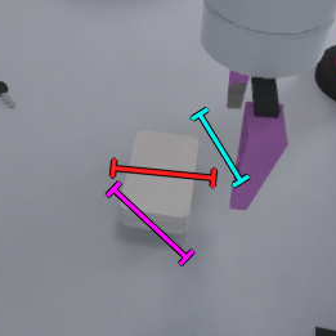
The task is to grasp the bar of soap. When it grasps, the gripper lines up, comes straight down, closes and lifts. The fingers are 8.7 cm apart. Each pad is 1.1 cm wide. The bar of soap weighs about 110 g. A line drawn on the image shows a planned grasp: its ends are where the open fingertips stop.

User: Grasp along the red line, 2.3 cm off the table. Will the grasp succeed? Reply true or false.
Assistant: true
